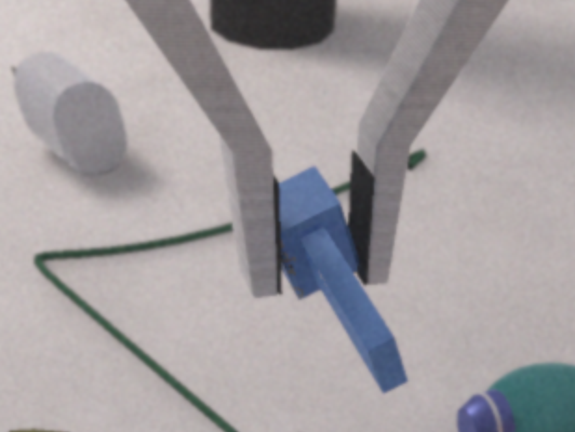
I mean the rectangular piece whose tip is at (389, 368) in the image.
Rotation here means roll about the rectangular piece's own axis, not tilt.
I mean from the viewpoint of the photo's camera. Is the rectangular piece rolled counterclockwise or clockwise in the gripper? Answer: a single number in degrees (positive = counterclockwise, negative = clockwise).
21.5
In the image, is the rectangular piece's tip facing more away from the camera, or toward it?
Toward
